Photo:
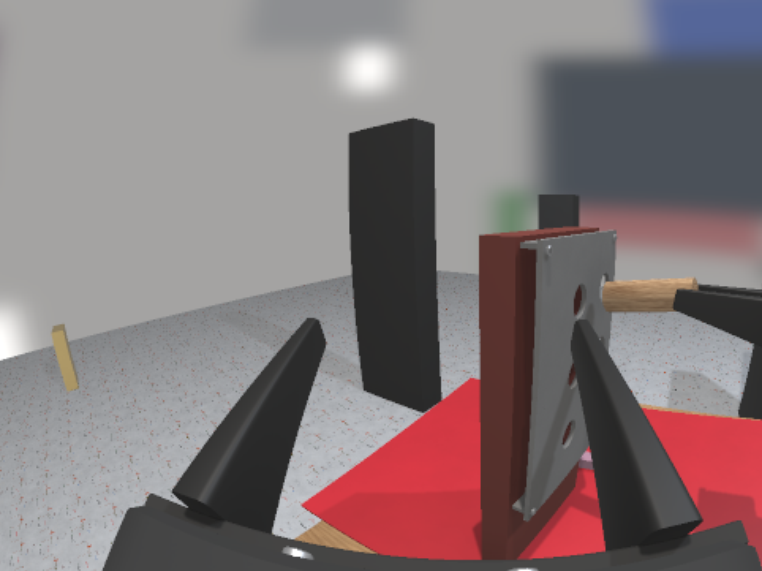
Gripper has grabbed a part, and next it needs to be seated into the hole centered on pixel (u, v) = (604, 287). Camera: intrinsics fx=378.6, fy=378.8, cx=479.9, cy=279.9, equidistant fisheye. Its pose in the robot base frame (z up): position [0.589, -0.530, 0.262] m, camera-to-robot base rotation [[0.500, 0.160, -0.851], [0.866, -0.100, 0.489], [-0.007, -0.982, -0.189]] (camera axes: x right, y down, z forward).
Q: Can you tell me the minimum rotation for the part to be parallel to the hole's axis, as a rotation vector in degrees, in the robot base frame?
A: [-4, 9, 7]
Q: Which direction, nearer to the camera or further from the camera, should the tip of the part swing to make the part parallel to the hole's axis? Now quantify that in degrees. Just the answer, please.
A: 9° nearer
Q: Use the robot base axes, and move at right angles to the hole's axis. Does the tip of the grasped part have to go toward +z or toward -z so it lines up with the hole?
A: +z
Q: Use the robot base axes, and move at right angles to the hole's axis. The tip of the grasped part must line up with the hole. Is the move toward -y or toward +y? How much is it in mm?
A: Hard to tell from this view: somewhere between 7.0 mm +y and 22.0 mm +y. I'd look again from closer, or from another side.
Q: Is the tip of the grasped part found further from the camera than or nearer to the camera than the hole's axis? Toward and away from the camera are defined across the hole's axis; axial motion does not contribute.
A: nearer
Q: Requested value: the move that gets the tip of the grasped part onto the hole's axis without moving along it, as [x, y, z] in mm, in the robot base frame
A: [-7.5, 17.3, 1.8]
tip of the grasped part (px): (608,296)
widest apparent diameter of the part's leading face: 31 px
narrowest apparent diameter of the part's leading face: 13 px
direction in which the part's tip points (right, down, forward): [-0.71, 0.04, 0.70]
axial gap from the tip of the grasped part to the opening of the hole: 9.2 mm
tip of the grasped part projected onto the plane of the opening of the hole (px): (595,294)
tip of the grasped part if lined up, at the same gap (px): (616,289)
